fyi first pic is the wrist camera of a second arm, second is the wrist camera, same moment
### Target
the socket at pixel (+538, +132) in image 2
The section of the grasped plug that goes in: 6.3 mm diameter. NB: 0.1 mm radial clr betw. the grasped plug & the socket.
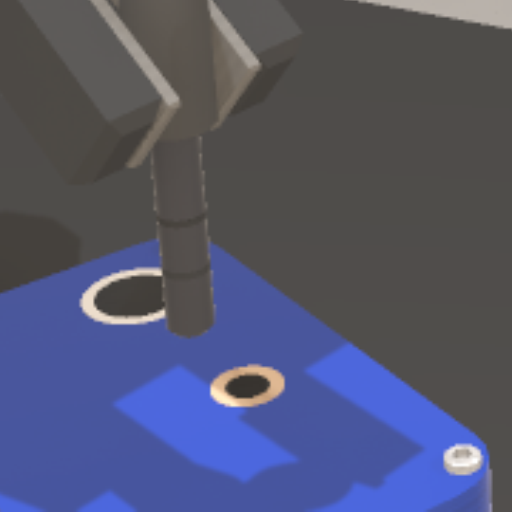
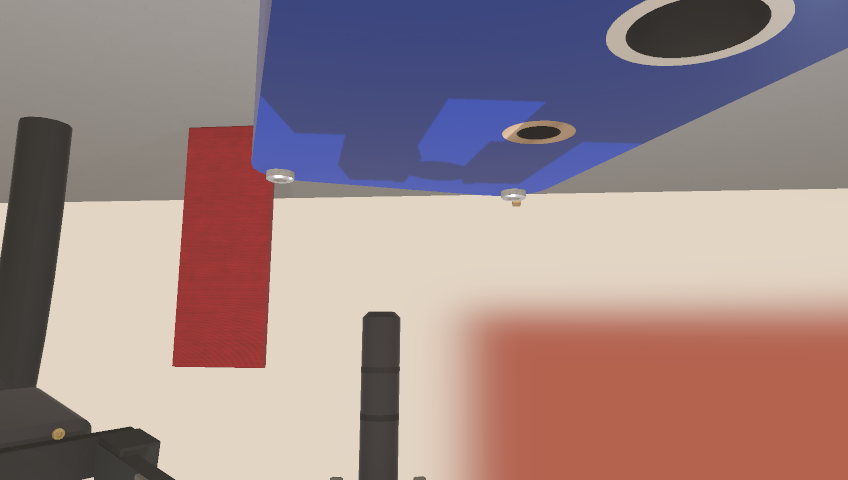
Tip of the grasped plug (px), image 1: (191, 328)
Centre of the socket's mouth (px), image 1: (247, 386)
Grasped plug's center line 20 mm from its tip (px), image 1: (179, 192)
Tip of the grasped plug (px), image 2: (381, 311)
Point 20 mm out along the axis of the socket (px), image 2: (541, 264)
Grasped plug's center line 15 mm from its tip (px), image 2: (379, 403)
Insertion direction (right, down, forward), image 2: [0.01, -0.99, 0.16]
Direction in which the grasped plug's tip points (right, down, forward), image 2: [0.01, -0.99, 0.16]
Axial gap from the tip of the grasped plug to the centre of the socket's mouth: 26.6 mm
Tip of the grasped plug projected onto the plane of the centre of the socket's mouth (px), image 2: (384, 158)
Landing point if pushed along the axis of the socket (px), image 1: (206, 502)

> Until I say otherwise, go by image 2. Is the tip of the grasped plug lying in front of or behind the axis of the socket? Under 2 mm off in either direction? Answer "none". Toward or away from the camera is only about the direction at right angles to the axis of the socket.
Behind

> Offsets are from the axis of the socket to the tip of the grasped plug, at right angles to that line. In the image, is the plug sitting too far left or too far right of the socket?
Left

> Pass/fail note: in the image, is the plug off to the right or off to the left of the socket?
Off to the left

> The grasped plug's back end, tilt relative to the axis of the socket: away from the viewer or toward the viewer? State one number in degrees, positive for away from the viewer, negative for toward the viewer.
0

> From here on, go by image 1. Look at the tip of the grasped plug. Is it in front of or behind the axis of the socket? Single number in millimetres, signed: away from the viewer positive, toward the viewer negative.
-27.6

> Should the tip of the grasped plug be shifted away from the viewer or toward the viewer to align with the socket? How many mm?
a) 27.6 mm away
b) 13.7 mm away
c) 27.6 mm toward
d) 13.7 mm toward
a
